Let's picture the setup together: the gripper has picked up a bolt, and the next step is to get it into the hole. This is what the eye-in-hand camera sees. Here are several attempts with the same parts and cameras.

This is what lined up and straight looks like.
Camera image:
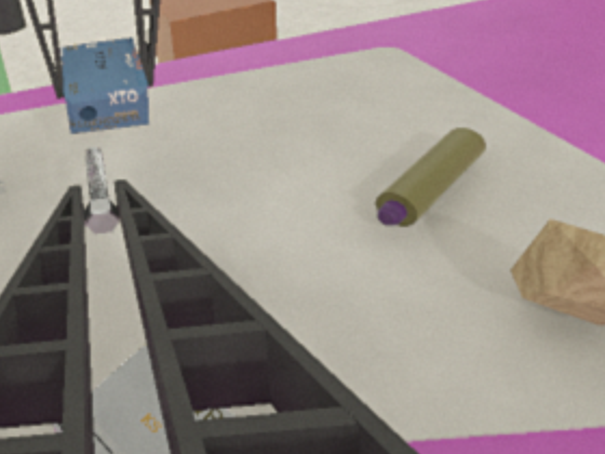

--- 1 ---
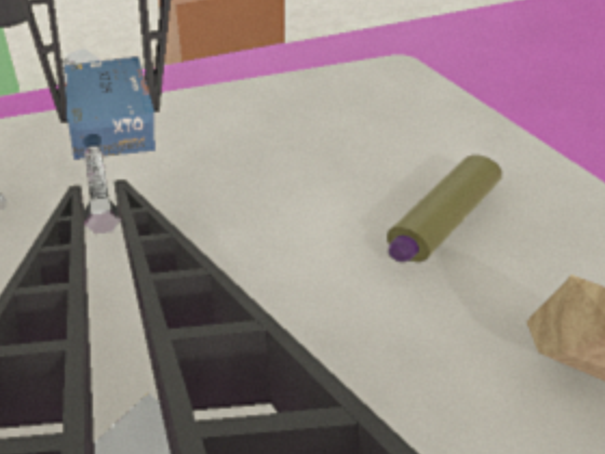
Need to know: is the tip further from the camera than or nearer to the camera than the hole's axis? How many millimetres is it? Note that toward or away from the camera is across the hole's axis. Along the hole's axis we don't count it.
5 mm nearer

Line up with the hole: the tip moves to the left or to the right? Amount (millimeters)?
0 mm

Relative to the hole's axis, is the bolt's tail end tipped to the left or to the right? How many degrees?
1° right

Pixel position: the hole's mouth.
(92, 141)

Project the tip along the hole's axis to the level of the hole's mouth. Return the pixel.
(91, 129)

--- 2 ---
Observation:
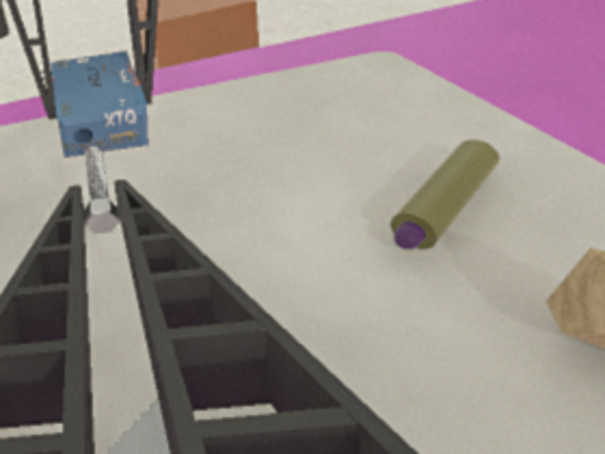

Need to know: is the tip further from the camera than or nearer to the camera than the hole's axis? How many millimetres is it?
2 mm further

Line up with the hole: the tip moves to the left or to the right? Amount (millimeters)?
2 mm left

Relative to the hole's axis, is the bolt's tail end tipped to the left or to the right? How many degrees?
2° left

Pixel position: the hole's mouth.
(83, 136)

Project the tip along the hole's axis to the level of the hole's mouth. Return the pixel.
(91, 140)

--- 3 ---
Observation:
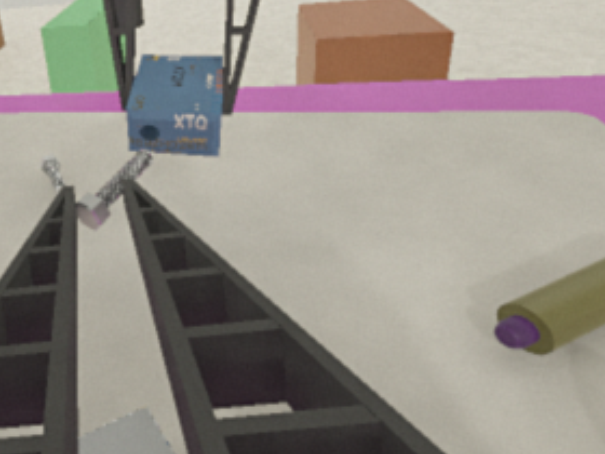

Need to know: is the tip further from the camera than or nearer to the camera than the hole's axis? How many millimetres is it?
2 mm further

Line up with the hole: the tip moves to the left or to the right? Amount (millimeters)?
0 mm

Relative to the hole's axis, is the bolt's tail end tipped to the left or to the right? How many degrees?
26° left

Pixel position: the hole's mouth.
(149, 133)

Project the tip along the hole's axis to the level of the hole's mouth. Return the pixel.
(150, 137)

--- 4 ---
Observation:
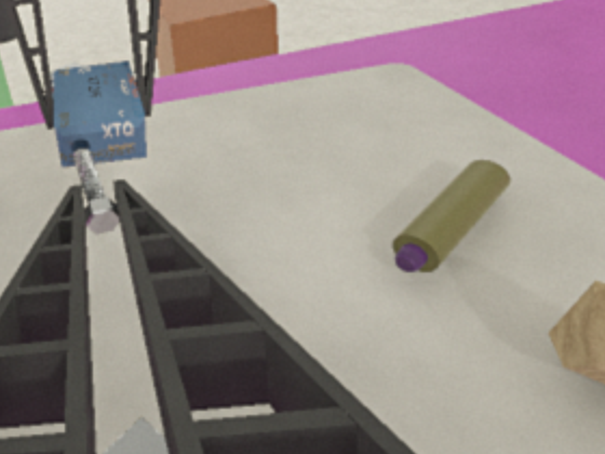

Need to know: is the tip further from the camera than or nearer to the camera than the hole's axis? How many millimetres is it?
0 mm

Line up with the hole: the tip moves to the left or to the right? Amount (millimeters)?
0 mm

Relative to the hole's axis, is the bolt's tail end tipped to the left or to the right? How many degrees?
8° right

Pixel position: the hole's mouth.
(80, 147)

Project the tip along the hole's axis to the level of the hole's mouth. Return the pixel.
(80, 146)

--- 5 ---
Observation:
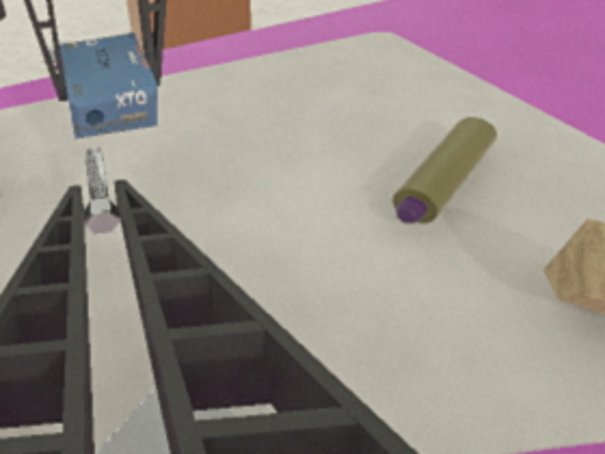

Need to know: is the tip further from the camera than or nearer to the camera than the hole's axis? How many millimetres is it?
5 mm further

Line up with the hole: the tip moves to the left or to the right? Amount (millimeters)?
3 mm right

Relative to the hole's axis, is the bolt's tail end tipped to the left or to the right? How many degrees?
3° left

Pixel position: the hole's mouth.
(94, 117)

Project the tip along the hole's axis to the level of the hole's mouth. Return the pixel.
(88, 129)

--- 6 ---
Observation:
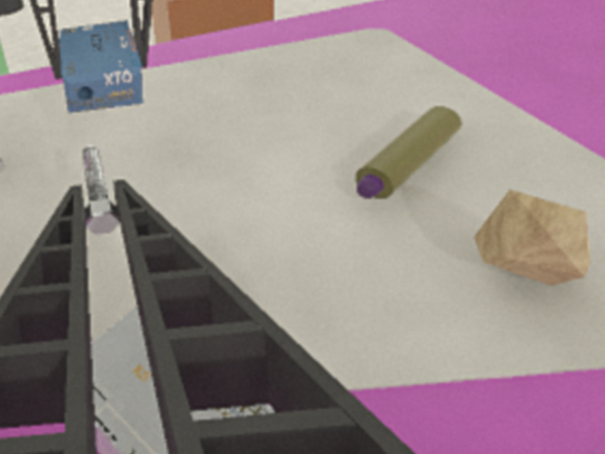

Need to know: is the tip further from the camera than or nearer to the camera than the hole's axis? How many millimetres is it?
1 mm nearer

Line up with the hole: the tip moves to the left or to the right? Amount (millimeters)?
1 mm right

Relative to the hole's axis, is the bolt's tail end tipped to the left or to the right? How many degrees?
2° right

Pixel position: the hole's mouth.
(85, 93)

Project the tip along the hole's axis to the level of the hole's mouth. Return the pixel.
(82, 91)
